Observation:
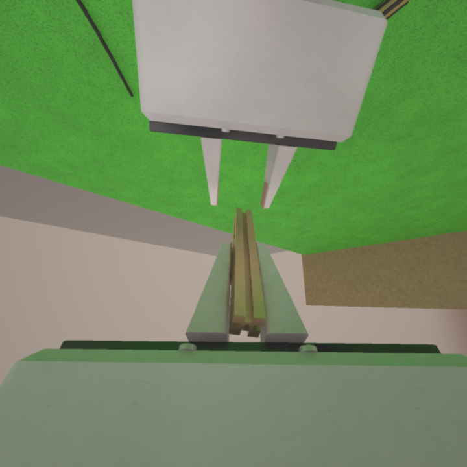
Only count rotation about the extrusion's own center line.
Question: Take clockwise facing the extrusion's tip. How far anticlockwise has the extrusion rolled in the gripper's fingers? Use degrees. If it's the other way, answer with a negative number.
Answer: 11
